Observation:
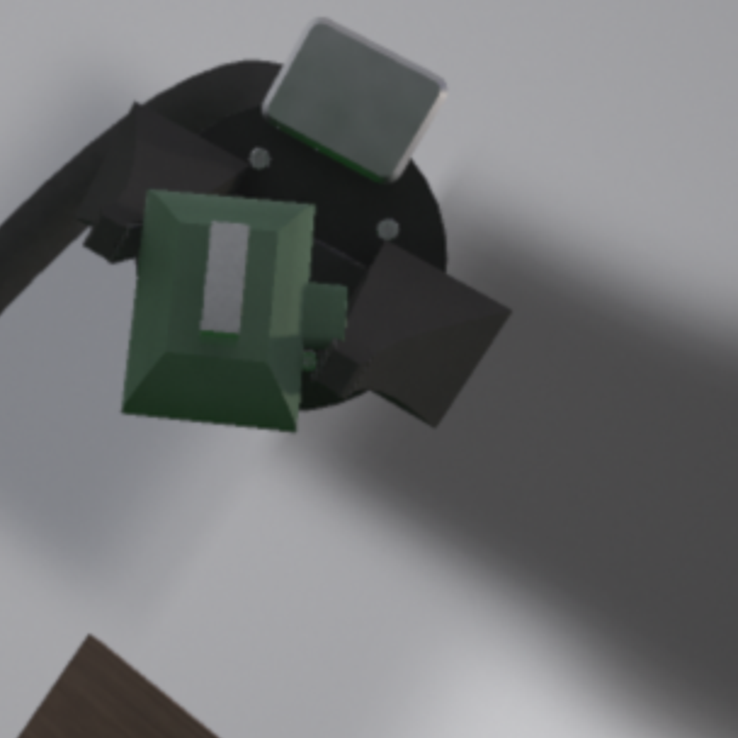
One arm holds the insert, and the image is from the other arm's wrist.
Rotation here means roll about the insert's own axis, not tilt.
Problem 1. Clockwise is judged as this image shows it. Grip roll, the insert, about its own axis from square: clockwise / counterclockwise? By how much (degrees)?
Counterclockwise, 25 degrees
